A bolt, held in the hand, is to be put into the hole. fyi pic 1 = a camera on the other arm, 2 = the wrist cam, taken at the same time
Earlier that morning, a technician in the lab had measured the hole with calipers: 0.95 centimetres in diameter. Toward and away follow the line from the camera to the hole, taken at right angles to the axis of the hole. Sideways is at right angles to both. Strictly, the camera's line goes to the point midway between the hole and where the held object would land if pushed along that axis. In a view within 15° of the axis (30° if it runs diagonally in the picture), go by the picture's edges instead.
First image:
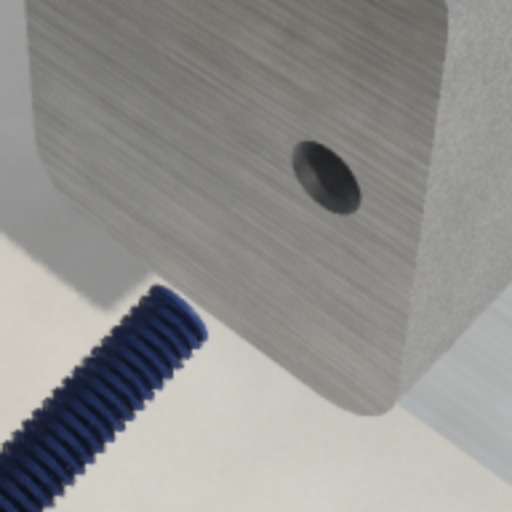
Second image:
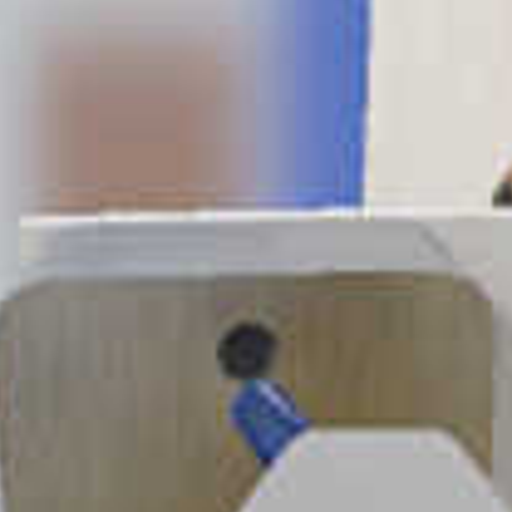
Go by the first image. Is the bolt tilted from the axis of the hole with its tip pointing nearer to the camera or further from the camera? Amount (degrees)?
11 degrees nearer
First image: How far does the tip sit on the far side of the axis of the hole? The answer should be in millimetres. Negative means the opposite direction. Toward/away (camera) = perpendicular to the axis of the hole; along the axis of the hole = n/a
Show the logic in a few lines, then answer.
The first image: tip at (181, 311), hole at (325, 177)
The second image: tip at (258, 407), hole at (248, 353)
Let g be the gap along the axis, d the offset away from the first image's camera, and s the offset downward in the first image
s ≈ 0.2 mm
In the first image it looks 19.8 mm out along the axis: 0.83 g + 0.55 d = 19.8
In the second image it looks 0.5 mm across the axis (right is positive): 0.85 d + 0.53 s = 0.5
Solving: g = 23.5 mm, d = 0.5 mm
Answer: 0.5
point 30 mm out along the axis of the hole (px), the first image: (137, 347)
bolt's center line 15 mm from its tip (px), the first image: (78, 420)
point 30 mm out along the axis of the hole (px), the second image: (256, 424)
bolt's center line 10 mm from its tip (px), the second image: (278, 434)
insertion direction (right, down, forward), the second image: [-0.13, -0.32, 0.94]
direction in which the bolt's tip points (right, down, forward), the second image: [-0.32, -0.32, 0.89]
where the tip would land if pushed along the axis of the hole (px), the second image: (252, 353)
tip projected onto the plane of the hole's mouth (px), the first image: (325, 181)
